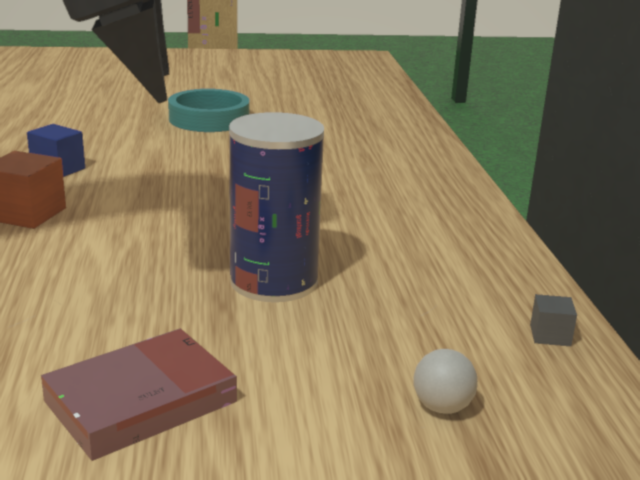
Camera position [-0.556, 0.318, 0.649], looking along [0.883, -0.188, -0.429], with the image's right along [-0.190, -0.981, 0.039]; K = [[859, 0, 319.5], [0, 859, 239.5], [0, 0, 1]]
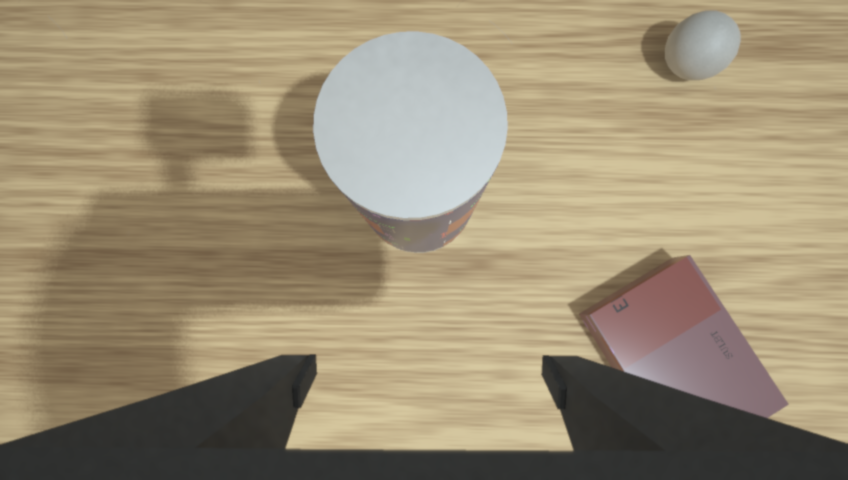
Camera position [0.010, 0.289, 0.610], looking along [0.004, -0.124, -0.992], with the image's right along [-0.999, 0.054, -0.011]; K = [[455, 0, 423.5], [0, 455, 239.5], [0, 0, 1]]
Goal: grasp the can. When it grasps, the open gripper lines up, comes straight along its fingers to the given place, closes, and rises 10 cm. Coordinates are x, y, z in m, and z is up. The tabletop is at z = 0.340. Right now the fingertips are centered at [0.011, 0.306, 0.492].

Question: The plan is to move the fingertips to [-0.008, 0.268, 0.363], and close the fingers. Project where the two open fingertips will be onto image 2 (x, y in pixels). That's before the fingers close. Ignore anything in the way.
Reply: [408, 255] and [512, 255]

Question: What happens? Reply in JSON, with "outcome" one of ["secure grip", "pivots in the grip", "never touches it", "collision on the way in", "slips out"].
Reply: {"outcome": "never touches it"}

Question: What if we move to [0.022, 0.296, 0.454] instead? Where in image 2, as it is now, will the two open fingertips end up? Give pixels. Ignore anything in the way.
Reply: [311, 319] and [479, 319]

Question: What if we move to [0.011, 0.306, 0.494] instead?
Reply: [314, 364] and [543, 365]

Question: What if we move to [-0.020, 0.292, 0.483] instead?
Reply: [435, 301] and [642, 301]

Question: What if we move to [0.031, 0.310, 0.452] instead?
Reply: [286, 360] and [453, 360]

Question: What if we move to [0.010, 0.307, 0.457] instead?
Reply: [344, 351] and [517, 351]

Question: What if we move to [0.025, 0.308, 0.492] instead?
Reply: [260, 372] and [484, 373]

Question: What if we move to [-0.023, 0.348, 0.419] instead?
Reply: [448, 439] and [591, 440]

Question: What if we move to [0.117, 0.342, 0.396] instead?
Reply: [136, 426] and [261, 426]
